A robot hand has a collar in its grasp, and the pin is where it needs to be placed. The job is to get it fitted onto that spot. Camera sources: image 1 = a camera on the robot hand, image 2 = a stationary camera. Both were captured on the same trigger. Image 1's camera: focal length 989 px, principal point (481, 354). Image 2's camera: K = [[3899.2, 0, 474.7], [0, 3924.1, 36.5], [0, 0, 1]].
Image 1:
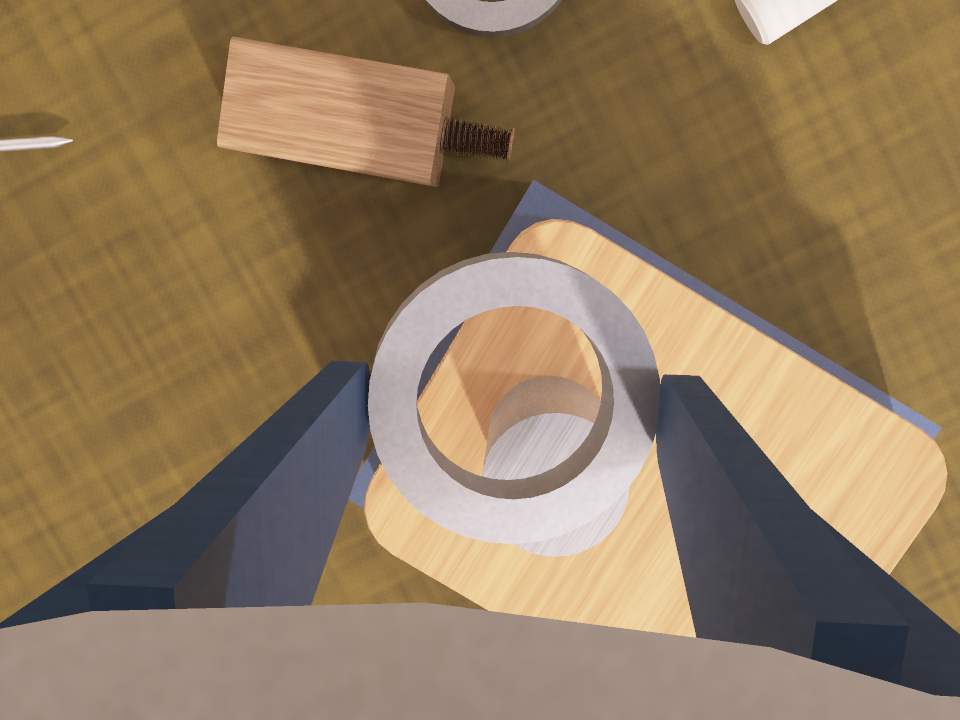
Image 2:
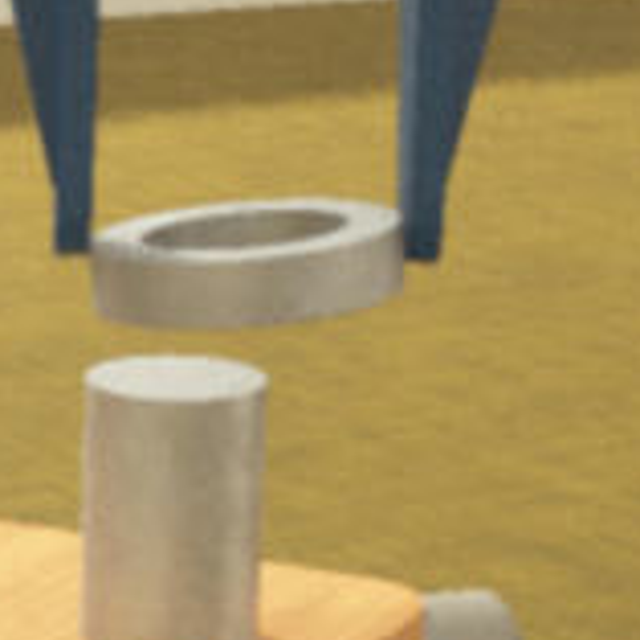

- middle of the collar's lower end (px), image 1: (509, 390)
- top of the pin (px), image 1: (555, 485)
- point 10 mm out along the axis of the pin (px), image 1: (557, 504)
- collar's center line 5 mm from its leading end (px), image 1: (513, 398)
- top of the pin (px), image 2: (176, 377)
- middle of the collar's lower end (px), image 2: (250, 296)
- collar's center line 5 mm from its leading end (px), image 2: (246, 256)
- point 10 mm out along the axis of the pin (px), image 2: (178, 299)
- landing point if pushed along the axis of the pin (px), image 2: (246, 412)
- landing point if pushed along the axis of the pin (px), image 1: (510, 373)
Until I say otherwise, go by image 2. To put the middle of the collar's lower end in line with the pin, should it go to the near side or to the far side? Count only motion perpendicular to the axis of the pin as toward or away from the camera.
far side
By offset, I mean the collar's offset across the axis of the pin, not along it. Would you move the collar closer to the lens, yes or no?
No
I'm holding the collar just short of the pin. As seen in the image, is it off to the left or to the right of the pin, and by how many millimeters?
To the right, 8.8 mm
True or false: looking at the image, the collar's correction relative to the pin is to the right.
False
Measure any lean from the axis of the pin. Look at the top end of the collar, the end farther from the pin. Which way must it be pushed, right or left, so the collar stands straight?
Right
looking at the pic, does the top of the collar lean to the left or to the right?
left
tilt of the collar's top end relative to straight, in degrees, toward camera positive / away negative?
-2°
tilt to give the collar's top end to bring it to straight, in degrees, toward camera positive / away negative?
+2°
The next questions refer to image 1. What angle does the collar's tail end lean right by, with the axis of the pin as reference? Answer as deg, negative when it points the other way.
6
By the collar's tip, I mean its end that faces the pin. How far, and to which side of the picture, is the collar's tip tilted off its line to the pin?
6° to the left
